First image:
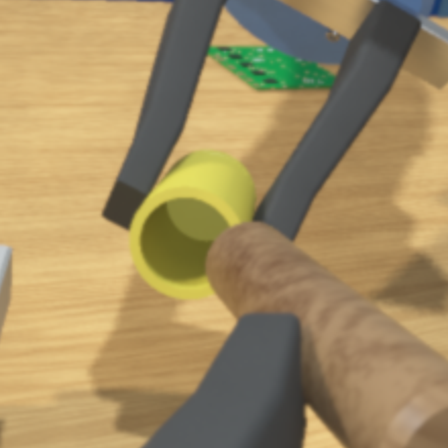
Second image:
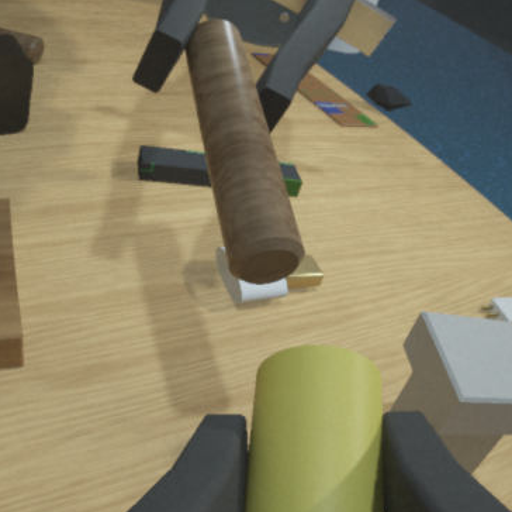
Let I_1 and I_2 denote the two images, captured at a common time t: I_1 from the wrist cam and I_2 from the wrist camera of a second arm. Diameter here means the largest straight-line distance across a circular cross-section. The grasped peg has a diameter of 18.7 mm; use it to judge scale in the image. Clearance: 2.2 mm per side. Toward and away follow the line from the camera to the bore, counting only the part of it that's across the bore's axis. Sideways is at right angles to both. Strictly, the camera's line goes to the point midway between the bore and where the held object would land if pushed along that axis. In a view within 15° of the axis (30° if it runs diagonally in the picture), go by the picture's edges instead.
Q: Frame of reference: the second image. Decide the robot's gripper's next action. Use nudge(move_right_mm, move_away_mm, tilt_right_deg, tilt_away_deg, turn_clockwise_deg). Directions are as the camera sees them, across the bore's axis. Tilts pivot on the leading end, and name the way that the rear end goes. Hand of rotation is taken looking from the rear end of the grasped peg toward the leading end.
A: nudge(13.3, 9.5, 17, 9, 0)
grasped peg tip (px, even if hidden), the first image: (246, 262)
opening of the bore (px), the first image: (186, 244)
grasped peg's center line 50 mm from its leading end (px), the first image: (330, 343)
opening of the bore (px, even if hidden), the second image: (318, 380)
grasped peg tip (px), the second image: (268, 267)
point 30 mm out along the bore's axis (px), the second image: (322, 279)
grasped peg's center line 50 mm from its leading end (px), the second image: (232, 122)
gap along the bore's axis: 2.4 cm
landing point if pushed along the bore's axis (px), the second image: (259, 353)
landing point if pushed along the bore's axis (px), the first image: (252, 232)
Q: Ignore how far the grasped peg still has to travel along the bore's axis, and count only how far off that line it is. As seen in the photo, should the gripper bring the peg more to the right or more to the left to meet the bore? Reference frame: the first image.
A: It should bring it more to the left.
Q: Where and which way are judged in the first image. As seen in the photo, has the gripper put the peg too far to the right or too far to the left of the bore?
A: It has put it too far to the right.
